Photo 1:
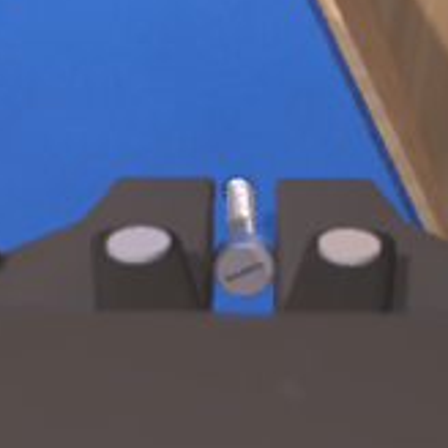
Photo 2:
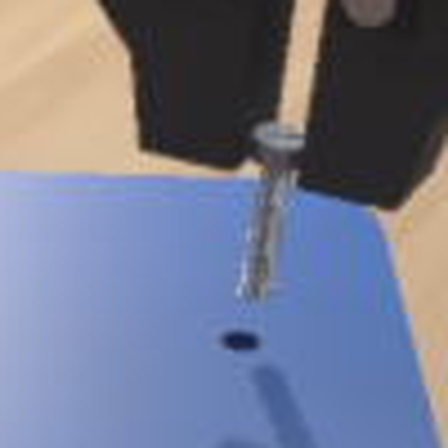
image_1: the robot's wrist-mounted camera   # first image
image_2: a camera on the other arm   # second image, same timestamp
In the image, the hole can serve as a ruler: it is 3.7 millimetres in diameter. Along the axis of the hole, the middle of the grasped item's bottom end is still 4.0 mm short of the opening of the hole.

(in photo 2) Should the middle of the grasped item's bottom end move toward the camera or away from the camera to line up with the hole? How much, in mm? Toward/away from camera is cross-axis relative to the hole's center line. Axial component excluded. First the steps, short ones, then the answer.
Photo 2: tip at (254, 293), hole at (240, 341)
Photo 1: tip at (239, 190), hole at (239, 190)
Let g be the gap along the axis, d the offset away from photo 2's camera, and s the offset to the right in photo 2
s ≈ 0.8 mm
In photo 2 it looks 4.6 mm out along the axis: 0.86 g + 0.51 d = 4.6
In photo 1 it looks 0.0 mm out along the axis: 0.51 g - 0.82 d - 0.26 s = 0.0
Solving: g = 4.0 mm, d = 2.2 mm
Final answer: toward, 2.2 mm
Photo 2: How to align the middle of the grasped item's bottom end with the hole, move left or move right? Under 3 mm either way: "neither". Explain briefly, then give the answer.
Tip at (254, 293), hole at (240, 341)
Gap along the axis ≈ 4.0 mm
Pushed straight in, it lands at (250, 330)
Its miss has a component of 8.4 px right
Scale that way ≈ 10.9 px/mm
Offset = 8.4 / 10.9 = 0.8 mm
Final answer: neither
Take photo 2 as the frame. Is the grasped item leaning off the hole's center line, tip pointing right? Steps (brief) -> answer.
Tip at (254, 293)
10 mm back along its center line: (272, 196)
If it were straight, that would be at (265, 198)
The difference has a component of 6.4 px right
At about 11.16 px/mm, that's 6.4 / 11.16 = 0.6 mm
Its back end leans asin(0.6 / 10) = 3° that way, so its tip points left
Final answer: no
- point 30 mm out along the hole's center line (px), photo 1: (234, 374)
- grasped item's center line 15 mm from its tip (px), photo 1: (244, 264)
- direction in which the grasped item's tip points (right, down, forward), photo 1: [-0.05, -0.30, 0.95]
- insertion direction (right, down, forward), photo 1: [-0.01, -0.36, 0.93]
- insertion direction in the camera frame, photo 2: [0.00, 0.84, 0.55]
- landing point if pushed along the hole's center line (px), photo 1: (239, 172)
